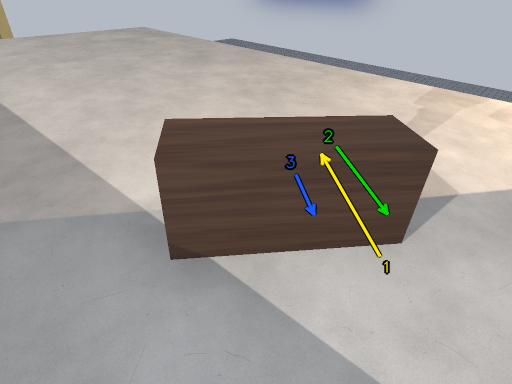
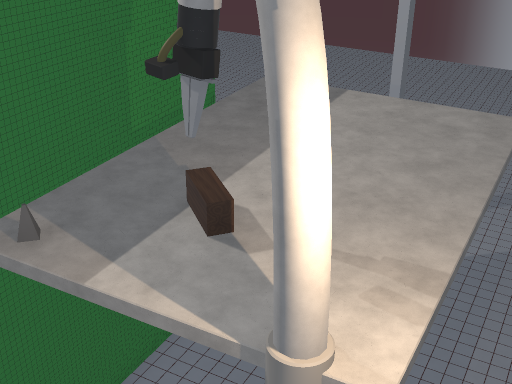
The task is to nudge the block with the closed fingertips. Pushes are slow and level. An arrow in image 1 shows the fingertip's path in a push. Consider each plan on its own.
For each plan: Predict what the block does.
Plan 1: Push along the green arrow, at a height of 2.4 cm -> It slides, and turns clockwise by about 35° (seen from above).
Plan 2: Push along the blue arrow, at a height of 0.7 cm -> It slides, and turns clockwise by about 15° (seen from above).
